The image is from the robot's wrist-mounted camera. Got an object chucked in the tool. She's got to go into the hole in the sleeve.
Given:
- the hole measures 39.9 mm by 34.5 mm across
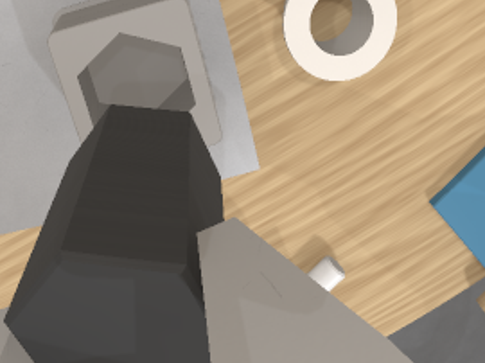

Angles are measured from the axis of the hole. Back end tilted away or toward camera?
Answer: away
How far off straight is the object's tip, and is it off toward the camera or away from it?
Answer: 1.6°, toward the camera
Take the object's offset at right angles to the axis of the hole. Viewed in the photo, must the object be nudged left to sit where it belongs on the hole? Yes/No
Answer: Yes
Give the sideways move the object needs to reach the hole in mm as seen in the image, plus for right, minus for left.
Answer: -1.4 mm
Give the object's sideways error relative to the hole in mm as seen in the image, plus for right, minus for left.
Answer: +1.4 mm
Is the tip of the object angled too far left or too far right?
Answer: Too far right
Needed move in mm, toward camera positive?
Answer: 6.6 mm
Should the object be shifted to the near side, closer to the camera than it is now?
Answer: Yes
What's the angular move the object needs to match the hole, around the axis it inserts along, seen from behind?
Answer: 9.7 degrees clockwise
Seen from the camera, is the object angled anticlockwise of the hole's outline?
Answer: Yes
